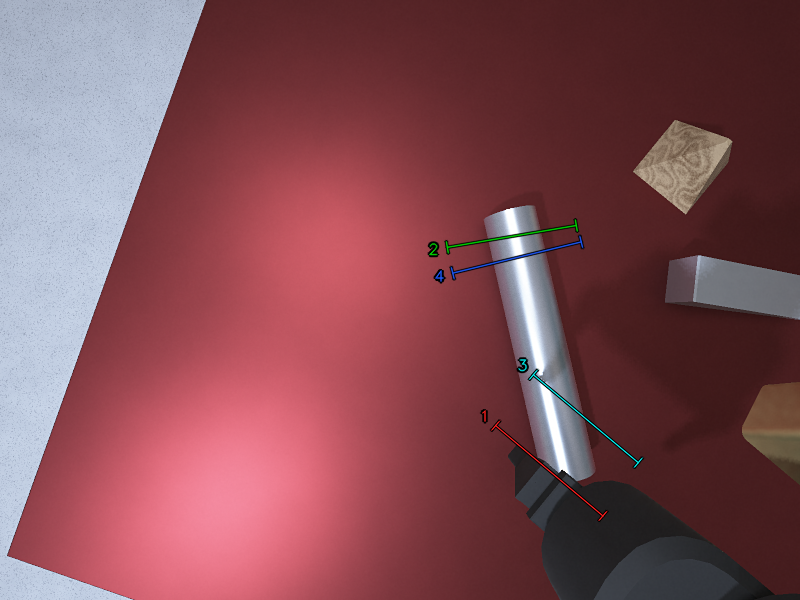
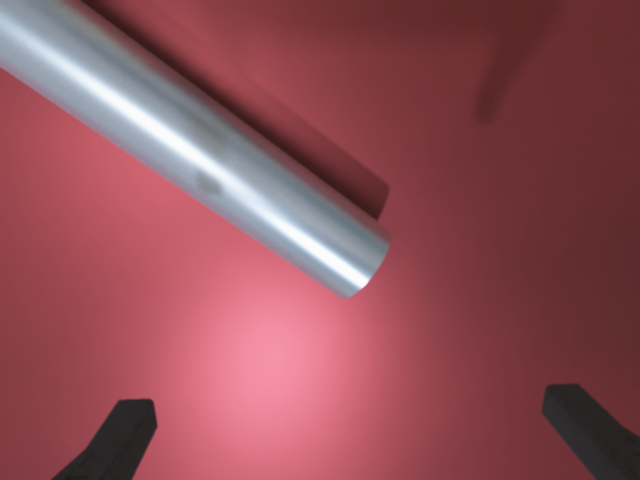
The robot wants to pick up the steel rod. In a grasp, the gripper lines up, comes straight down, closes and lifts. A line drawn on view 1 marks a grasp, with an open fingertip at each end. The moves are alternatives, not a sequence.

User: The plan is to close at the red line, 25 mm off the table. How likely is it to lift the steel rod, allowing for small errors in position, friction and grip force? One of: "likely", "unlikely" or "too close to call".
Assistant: unlikely

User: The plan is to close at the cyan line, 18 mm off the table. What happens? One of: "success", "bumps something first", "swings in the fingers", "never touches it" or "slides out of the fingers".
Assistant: bumps something first

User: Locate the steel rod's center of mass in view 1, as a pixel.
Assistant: [538, 341]
